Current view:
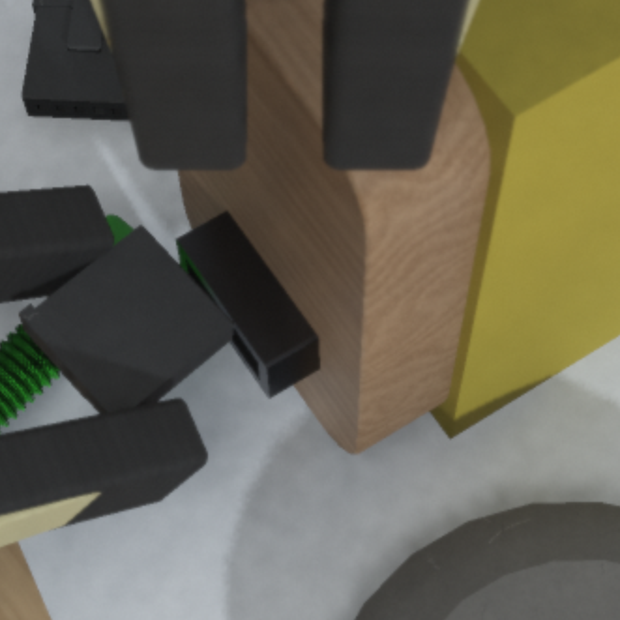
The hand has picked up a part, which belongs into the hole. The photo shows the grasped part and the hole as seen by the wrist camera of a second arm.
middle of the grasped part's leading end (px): (188, 281)
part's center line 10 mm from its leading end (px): (129, 329)
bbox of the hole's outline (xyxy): [185, 257, 260, 381]
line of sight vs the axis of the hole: 79°
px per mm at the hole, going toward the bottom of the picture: 7.6
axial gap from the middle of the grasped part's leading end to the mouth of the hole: 2.0 mm
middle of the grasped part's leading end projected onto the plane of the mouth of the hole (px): (201, 273)

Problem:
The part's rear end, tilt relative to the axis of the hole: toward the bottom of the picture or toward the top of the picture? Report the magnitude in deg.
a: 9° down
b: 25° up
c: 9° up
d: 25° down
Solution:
a

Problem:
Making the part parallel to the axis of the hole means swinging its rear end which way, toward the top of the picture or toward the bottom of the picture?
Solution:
up

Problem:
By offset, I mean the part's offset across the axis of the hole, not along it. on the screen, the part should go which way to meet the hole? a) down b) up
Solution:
a

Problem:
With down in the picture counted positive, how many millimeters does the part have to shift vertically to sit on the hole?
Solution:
6.5 mm

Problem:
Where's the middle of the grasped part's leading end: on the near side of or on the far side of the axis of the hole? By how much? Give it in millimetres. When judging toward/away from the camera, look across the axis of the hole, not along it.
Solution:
2.9 mm to the near side

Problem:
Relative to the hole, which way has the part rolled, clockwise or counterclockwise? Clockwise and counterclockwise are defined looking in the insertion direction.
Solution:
clockwise

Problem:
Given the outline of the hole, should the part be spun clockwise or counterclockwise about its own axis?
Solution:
counterclockwise

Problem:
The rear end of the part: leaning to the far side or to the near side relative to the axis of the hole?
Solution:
near side
